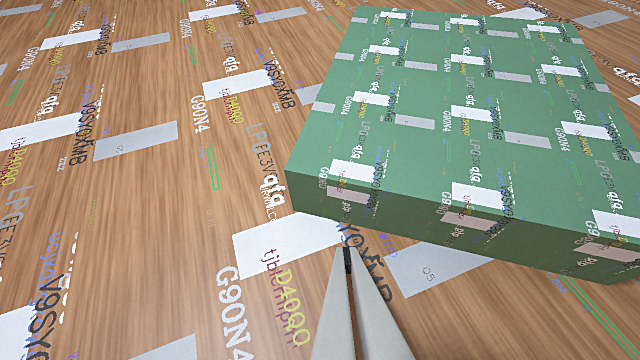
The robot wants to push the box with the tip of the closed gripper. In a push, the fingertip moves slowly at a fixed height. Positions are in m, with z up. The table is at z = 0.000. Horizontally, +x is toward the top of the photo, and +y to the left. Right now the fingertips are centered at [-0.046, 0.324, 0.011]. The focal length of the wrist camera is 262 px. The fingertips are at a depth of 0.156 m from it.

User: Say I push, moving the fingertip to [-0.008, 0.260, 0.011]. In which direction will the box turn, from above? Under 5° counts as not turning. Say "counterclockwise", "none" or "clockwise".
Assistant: counterclockwise

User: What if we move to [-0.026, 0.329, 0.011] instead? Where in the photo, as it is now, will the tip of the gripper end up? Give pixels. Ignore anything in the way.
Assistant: [336, 221]

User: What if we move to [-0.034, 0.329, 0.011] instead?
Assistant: [336, 231]

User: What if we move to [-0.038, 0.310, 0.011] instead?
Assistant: [368, 237]
